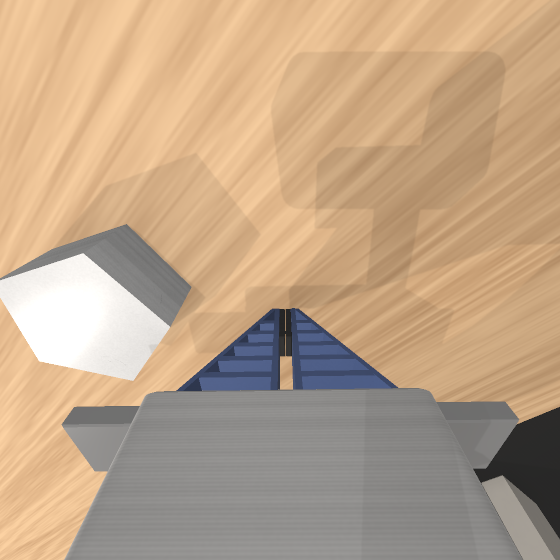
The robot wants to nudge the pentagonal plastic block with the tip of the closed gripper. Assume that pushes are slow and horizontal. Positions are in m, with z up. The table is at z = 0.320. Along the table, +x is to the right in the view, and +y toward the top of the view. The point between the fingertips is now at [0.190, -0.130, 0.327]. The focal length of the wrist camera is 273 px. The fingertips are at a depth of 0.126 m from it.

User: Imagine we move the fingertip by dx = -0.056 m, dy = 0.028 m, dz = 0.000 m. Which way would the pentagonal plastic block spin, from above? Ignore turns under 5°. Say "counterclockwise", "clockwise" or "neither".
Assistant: counterclockwise

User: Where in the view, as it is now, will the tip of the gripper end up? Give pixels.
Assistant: [149, 263]
